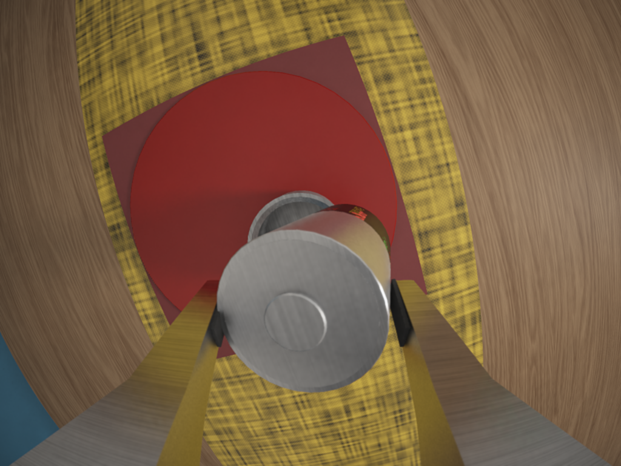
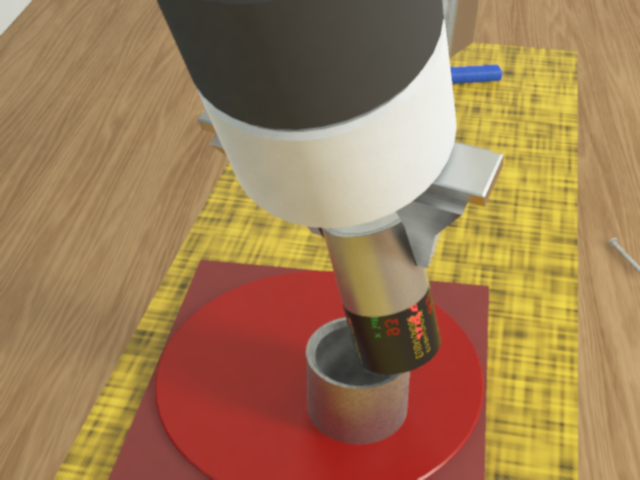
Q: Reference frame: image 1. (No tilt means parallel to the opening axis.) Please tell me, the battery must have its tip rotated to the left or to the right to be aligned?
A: To the left.
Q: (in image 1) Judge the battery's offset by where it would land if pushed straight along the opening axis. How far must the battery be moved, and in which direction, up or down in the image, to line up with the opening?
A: 0.7 mm down
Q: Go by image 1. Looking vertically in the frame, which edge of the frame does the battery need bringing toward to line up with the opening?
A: The bottom edge
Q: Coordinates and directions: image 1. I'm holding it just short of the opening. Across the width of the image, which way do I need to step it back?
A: To the left.
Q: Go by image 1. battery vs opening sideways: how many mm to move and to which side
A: 16.6 mm, left
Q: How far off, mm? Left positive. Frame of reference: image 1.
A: -16.6 mm
